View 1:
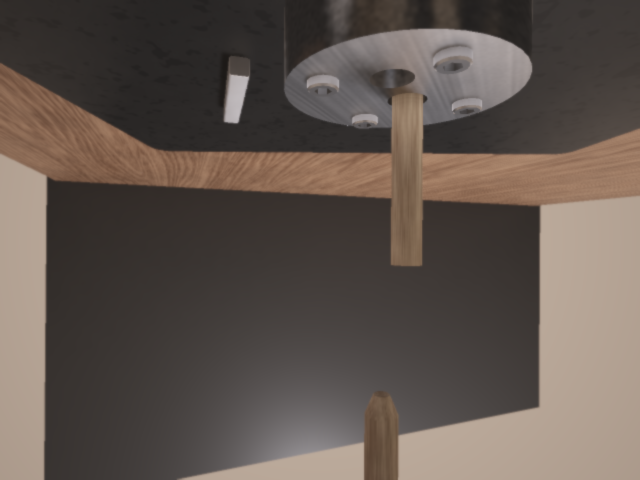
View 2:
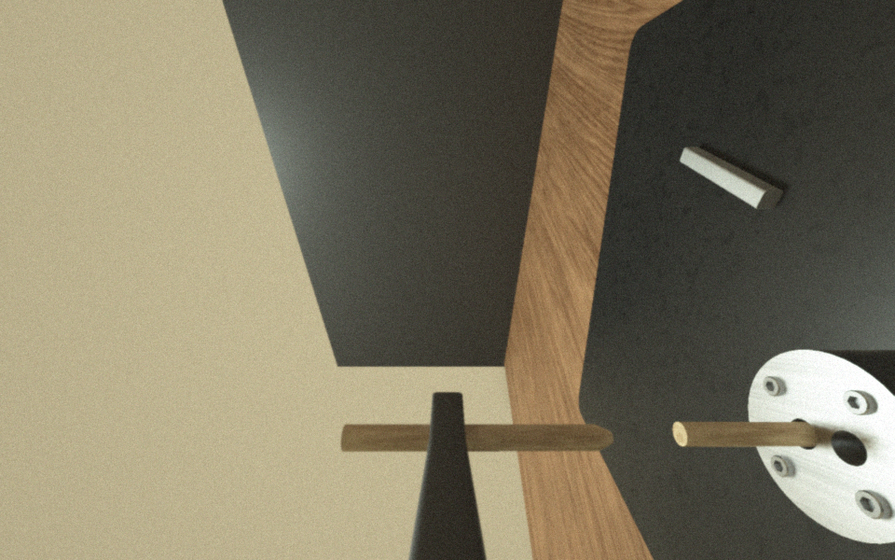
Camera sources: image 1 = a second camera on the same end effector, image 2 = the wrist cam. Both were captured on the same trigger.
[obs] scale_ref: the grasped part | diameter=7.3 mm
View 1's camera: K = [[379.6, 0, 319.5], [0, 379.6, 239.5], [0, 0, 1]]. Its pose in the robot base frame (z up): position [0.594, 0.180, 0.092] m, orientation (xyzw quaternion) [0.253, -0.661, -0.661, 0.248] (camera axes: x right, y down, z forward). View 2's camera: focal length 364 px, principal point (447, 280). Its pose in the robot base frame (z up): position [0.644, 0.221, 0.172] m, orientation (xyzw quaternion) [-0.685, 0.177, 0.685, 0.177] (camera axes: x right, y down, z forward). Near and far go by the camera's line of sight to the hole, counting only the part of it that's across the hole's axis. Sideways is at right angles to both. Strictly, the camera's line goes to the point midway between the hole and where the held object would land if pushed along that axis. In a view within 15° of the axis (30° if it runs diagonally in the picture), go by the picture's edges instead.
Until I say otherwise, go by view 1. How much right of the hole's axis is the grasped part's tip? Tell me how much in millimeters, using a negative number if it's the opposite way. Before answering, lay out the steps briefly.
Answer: Leading end at (381, 394), hole at (392, 79)
Gap along the axis ≈ 66.9 mm
Pushed straight in, it lands at (383, 84)
Its miss has a component of 8.5 px left
Scale that way ≈ 4.79 px/mm
Offset = 8.5 / 4.79 = 1.8 mm
So: -1.8
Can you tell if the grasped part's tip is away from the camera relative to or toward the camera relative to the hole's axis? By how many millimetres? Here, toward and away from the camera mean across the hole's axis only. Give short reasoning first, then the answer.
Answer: View 1: leading end at (381, 394), hole at (392, 79)
View 2: leading end at (610, 437), hole at (848, 448)
Let g be the gap along the axis, d the offset away from view 1's camera, and s the offset to the right in view 1
s ≈ -1.8 mm
In view 1 it looks 62.6 mm out along the axis: 0.92 g + 0.39 d = 62.6
In view 2 it looks -2.8 mm across the axis (down is positive): -0.56 d + 0.83 s = -2.8
Solving: g = 67.1 mm, d = 2.3 mm
So: 2.3 mm away
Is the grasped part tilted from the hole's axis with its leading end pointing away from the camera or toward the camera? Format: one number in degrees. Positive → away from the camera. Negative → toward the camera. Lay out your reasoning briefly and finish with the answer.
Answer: Leading end at (381, 394)
10 mm back along its center line: (381, 440)
If it were straight, that would be at (381, 440)
The difference has a component of 0.1 px toward the camera
At about 2.4 px/mm, that's 0.1 / 2.4 = 0.0 mm
Its rear end leans asin(0.0 / 10) = 0° that way
So: 0
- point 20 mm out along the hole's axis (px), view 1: (391, 174)
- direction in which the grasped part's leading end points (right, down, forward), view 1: [0.01, -1.00, 0.01]
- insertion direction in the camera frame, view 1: [0.01, -1.00, 0.00]
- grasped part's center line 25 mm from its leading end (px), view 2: (524, 437)
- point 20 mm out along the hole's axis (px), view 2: (778, 448)
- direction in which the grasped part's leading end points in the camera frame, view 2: [1.00, 0.00, 0.00]
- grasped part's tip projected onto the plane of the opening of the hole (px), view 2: (840, 437)
